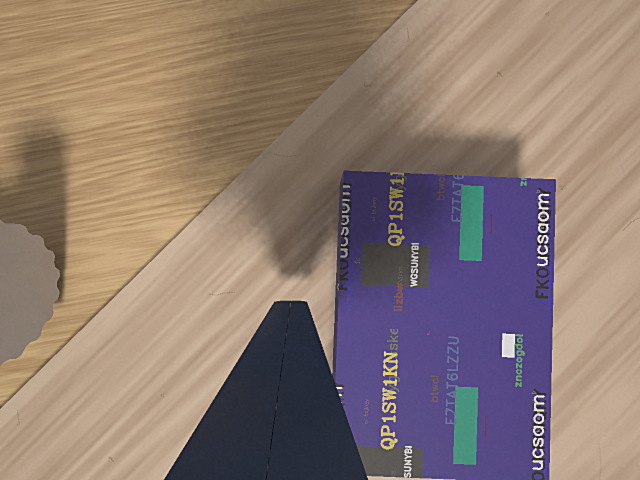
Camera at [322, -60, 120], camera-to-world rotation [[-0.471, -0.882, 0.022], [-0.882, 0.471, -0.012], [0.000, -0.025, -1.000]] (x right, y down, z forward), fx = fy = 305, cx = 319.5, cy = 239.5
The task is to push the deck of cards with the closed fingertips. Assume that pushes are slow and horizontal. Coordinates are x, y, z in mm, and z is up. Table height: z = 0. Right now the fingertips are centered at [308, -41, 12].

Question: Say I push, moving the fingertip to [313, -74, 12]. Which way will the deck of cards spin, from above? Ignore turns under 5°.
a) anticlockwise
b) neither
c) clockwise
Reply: c
